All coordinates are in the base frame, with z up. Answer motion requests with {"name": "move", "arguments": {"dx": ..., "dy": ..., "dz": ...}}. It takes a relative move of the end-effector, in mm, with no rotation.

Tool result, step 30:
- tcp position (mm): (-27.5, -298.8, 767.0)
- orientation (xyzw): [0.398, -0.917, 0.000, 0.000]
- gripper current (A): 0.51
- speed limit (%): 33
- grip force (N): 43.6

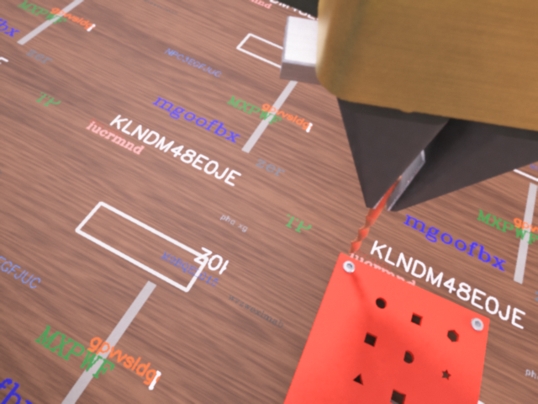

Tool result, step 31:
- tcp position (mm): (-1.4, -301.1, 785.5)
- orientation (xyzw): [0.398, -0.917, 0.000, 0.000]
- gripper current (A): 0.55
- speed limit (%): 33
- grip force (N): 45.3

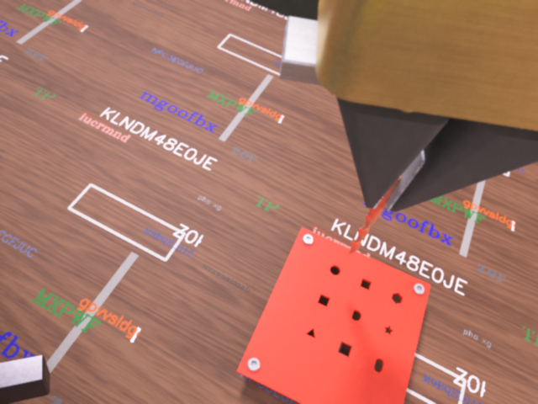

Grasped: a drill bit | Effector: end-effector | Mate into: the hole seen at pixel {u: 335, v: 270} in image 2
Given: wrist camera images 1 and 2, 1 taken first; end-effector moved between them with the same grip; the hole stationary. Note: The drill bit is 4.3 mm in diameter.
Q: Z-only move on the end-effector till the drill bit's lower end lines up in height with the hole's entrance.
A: {"name": "move", "arguments": {"dx": 0.0, "dy": 0.0, "dz": -26.0}}

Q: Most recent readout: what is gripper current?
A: 0.55 A

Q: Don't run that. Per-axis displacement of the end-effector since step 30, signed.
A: (26.1, -2.3, 18.5)
